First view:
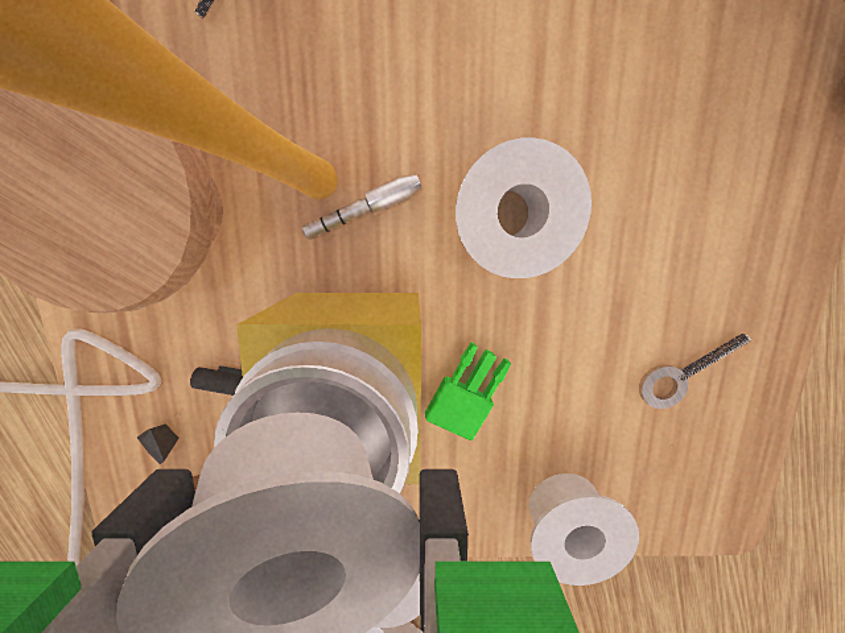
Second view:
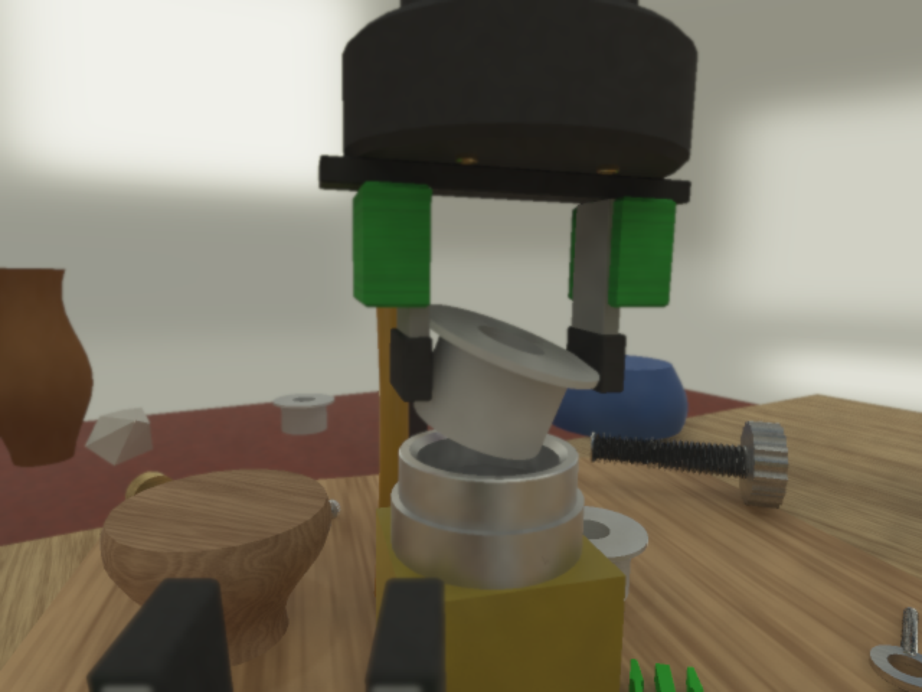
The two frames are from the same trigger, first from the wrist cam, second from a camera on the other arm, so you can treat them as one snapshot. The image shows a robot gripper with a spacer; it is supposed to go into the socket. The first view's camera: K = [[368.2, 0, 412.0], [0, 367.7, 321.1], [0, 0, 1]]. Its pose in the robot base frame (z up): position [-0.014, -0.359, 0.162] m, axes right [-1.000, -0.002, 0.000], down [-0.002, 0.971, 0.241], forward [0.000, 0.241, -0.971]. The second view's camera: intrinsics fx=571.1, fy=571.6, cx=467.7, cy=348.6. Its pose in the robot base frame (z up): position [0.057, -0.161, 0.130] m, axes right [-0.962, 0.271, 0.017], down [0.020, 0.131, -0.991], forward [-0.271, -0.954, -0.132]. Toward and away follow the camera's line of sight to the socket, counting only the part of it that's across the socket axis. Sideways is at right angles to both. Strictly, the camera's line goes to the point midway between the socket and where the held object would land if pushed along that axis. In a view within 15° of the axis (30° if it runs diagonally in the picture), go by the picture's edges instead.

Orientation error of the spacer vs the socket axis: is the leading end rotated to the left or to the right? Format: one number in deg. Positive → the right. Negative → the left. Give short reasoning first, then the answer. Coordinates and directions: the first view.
Leading end at [289, 477]
20 mm back along its center line: [290, 562]
If it were straight, that would be at [251, 551]
The difference has a component of 39.8 px to the right
At about 5.66 px/mm, that's 39.8 / 5.66 = 7.0 mm
Its tail end leans asin(7.0 / 20) = 20° that way, so its leading end points to the left
So: -20

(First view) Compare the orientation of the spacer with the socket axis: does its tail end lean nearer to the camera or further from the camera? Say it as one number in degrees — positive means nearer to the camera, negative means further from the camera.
-2

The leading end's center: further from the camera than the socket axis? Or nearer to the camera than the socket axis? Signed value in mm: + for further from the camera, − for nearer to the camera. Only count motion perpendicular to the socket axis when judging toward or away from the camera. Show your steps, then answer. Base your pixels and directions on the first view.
The first view: leading end at [289, 477], socket at [311, 458]
The second view: leading end at [477, 424], socket at [488, 448]
Let g be the gap along the axis, d the offset away from the first view's camera, and s the offset to the right in the first view
s ≈ -2.9 mm
In the first view it looks 5.4 mm out along the axis: 0.6 g + 0.8 d + 0.02 s = 5.4
In the second view it looks 6.4 mm out along the axis: 0.95 g - 0.3 d - 0.04 s = 6.4
Solving: g = 7.1 mm, d = 1.5 mm
So: 1.5

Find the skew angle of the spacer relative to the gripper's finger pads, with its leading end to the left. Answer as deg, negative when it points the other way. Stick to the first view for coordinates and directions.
17

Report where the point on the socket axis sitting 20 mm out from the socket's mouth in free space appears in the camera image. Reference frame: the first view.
[284, 520]

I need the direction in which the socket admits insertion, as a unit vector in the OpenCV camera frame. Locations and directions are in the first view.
[0.00, -0.24, 0.97]

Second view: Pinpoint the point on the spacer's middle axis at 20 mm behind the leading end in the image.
[504, 356]

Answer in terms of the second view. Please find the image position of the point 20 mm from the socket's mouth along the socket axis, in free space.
[489, 375]

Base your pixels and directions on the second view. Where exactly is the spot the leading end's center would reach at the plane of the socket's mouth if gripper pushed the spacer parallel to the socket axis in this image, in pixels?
[476, 449]

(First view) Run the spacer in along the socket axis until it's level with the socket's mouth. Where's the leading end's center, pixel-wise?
[298, 458]

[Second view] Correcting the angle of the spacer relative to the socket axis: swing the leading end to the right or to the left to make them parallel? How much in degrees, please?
right, 20°

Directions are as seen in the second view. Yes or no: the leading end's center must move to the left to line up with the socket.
no

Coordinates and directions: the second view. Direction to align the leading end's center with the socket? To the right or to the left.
right

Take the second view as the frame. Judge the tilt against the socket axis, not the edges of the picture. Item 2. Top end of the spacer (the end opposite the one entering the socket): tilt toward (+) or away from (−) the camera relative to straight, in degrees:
5°

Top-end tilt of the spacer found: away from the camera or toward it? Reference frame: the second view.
The top end is tilted 5° toward the camera.
